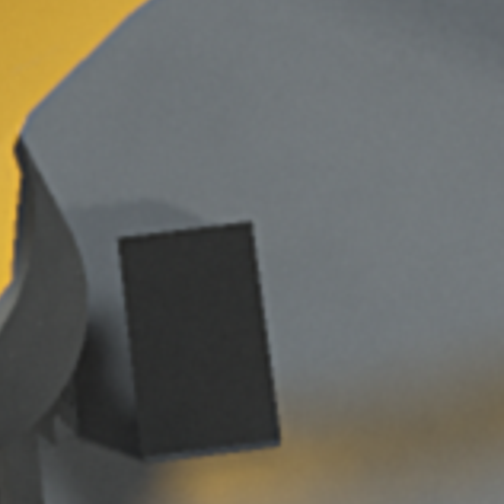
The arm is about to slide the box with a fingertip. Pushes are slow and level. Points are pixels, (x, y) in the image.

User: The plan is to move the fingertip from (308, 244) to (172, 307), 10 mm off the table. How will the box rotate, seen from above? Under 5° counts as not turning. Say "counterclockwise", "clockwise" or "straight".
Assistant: counterclockwise
